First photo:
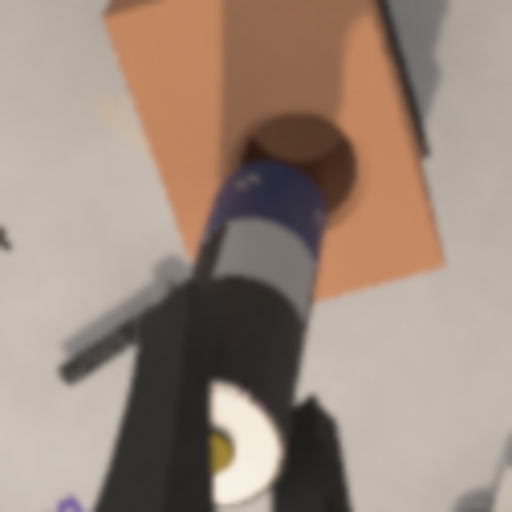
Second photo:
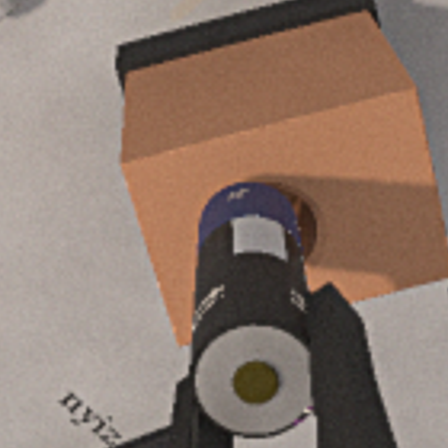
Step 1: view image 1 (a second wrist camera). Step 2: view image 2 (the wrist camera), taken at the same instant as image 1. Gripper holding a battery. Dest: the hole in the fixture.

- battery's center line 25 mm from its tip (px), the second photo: (250, 276)
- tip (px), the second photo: (248, 228)

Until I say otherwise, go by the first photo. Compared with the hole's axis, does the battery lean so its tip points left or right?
right
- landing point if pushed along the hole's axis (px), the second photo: (245, 214)
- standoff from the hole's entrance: 6.7 mm
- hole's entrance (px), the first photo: (298, 172)
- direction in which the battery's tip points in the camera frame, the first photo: [0.15, -0.48, 0.86]
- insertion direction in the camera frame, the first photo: [0.06, -0.43, 0.90]

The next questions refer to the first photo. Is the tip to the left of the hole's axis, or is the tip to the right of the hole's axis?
left

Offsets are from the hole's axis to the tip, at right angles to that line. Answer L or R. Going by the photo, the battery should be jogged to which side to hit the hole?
R
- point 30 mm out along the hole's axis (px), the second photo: (283, 310)
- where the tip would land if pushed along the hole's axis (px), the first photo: (270, 199)

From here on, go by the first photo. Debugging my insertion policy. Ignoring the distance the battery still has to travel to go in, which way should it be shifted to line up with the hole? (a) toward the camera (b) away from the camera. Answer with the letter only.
a

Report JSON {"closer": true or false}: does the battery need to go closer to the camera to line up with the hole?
{"closer": true}

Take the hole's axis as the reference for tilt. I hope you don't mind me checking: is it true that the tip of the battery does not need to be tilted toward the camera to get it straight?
Yes

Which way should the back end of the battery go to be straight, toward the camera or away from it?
Toward the camera, by 3°.
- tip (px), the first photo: (269, 214)
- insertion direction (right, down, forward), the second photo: [-0.06, -0.46, 0.89]
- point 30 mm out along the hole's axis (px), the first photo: (299, 246)
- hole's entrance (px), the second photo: (268, 237)

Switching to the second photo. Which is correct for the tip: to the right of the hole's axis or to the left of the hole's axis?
left

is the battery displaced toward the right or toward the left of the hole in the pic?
toward the left

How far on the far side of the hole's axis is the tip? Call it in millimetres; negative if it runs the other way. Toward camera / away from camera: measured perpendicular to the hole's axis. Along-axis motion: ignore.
-5.6

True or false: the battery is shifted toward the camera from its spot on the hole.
True

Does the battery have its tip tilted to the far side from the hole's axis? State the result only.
yes

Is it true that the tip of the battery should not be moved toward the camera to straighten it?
No

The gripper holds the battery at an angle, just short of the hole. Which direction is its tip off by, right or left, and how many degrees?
Right, 2 degrees

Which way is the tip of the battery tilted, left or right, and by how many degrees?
Right, 2 degrees
